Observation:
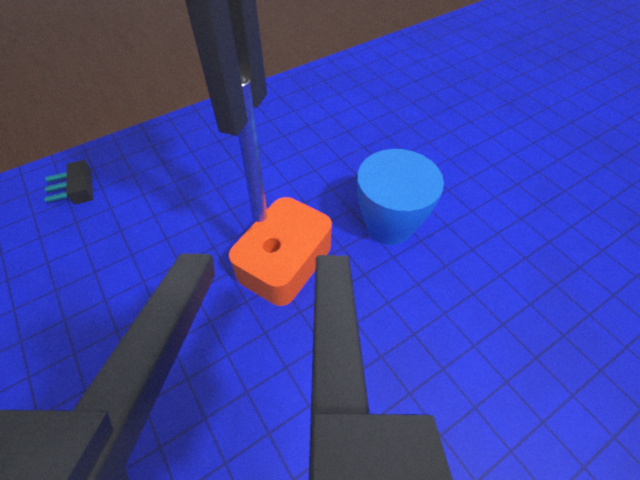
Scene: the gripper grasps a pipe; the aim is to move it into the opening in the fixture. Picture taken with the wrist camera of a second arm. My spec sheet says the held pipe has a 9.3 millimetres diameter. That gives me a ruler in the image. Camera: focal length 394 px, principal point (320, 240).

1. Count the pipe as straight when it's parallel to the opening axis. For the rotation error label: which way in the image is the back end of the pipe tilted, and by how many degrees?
Right, 1.8°

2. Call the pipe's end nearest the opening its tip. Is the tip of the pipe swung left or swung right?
It's swung left.

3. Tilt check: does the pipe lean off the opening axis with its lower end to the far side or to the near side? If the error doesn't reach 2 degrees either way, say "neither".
near side

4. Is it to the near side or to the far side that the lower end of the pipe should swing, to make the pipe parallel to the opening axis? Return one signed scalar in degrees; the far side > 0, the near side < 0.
3.2

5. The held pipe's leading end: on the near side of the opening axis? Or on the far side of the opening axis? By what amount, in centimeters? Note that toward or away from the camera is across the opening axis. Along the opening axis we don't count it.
far side, 0.28 cm

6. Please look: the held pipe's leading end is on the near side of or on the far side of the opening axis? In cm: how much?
far side, 0.28 cm
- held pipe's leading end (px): (259, 216)
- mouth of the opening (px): (271, 244)
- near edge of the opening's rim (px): (272, 251)
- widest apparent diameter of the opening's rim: 18 px
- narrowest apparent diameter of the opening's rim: 14 px
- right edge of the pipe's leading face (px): (267, 215)
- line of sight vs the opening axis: 35.4 degrees
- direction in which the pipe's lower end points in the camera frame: [-0.02, 0.63, 0.78]
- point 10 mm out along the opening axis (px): (269, 235)
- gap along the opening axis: 2.78 cm
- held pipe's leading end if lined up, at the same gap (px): (266, 218)
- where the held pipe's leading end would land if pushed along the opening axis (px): (264, 242)
